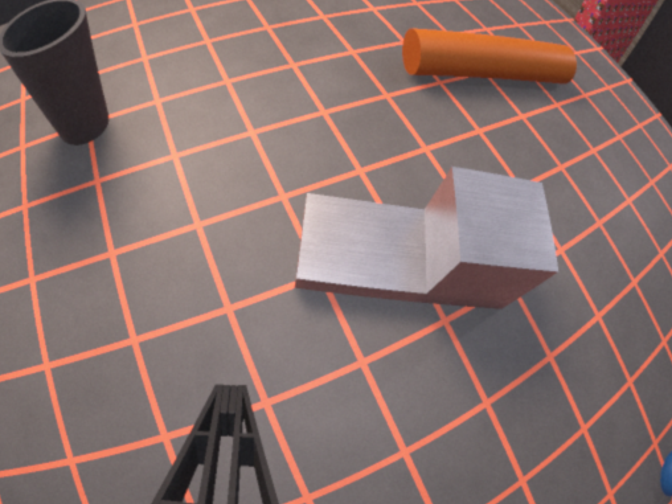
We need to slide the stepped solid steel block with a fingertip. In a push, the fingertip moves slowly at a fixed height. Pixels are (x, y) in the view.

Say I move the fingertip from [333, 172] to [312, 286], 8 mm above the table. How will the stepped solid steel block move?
It slides, and turns counterclockwise by about 40° (seen from above).
